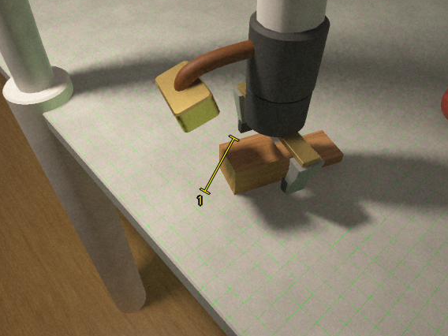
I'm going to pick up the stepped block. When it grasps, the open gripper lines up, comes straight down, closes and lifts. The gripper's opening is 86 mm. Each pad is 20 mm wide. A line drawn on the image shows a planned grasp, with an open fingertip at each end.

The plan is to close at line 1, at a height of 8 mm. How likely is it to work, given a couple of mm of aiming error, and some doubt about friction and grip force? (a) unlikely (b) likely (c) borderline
a
